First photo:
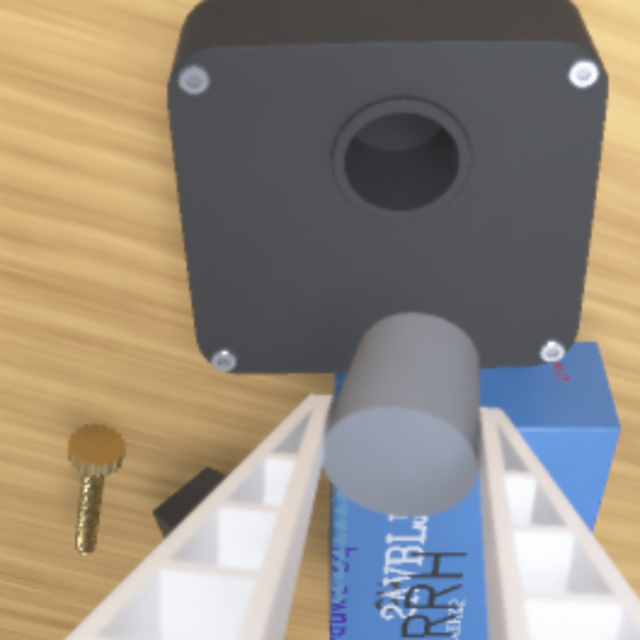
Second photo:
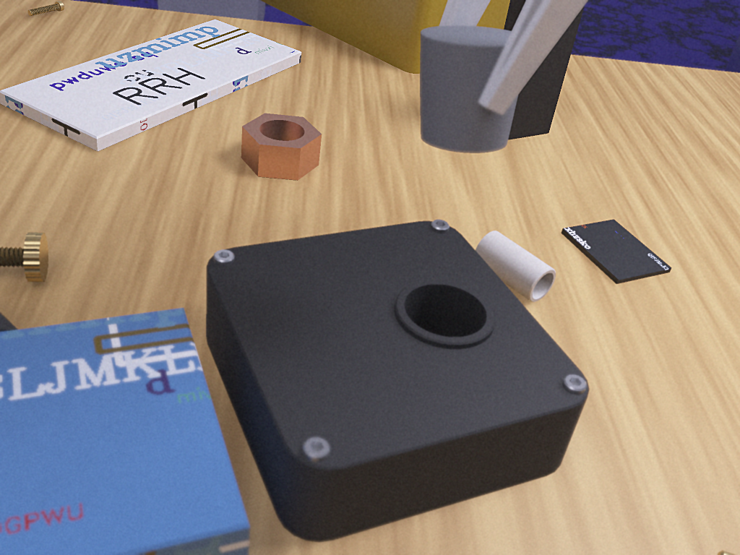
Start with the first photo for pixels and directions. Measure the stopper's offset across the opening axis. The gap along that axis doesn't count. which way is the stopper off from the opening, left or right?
left

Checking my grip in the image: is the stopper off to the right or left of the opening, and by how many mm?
Left, 1 mm

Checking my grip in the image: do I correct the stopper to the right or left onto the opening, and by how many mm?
Right, 1 mm

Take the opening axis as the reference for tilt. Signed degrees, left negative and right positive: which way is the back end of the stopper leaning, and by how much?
-11°

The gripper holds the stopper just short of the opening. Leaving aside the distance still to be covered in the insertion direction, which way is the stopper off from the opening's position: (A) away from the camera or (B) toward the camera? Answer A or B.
A

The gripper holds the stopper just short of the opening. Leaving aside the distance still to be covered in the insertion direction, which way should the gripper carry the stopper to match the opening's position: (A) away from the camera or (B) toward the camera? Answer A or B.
B
